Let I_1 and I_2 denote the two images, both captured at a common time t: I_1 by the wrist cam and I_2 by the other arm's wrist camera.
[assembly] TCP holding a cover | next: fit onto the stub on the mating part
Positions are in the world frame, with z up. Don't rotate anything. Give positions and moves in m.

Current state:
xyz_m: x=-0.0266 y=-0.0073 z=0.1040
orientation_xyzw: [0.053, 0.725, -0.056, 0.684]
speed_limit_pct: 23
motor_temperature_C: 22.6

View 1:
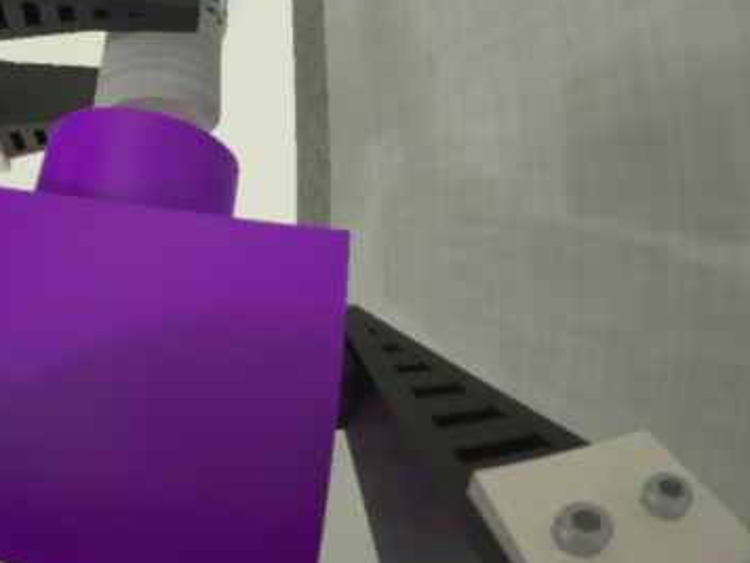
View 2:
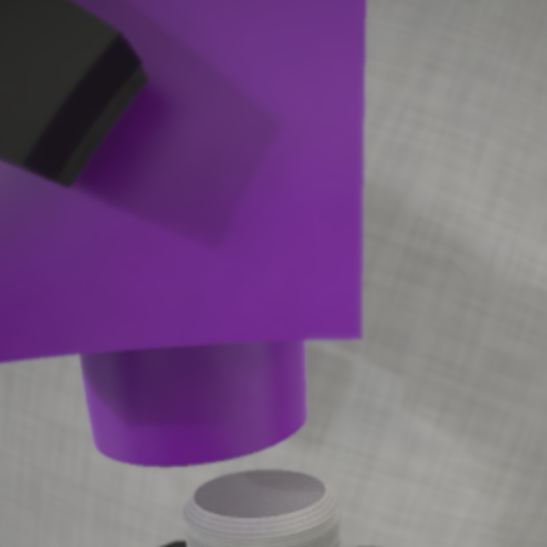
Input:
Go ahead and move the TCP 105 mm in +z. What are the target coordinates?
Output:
x=-0.0266 y=-0.0073 z=0.2090
